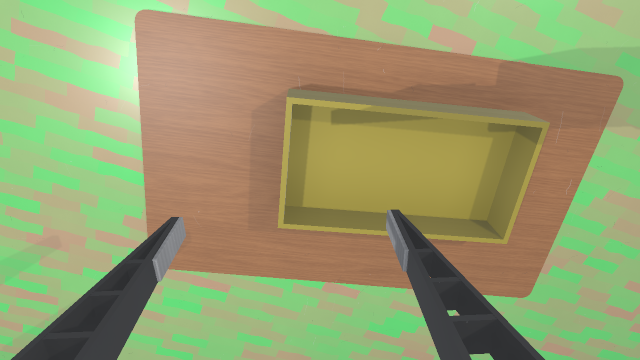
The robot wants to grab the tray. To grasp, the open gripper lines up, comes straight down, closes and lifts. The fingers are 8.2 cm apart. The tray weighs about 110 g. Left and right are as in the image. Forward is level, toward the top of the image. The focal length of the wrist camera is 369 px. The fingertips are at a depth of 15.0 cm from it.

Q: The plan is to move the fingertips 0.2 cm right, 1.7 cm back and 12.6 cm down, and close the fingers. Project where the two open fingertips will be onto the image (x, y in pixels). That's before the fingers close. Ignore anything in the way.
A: (242, 158) and (352, 155)

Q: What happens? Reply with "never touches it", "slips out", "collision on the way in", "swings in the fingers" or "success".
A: success

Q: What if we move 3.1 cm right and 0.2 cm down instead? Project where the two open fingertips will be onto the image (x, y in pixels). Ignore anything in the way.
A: (261, 222) and (458, 215)

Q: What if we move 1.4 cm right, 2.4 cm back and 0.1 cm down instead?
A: (227, 272) and (413, 264)

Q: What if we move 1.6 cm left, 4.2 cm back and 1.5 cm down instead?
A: (172, 286) and (341, 279)

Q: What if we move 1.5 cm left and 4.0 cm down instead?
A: (177, 185) and (340, 180)
